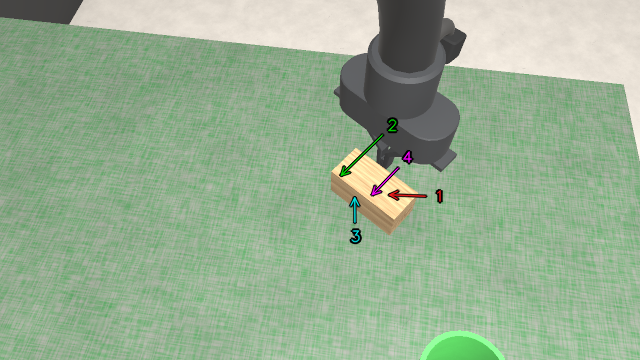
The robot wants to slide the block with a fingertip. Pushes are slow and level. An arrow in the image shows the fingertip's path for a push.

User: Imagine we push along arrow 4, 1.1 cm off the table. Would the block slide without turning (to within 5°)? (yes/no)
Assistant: yes
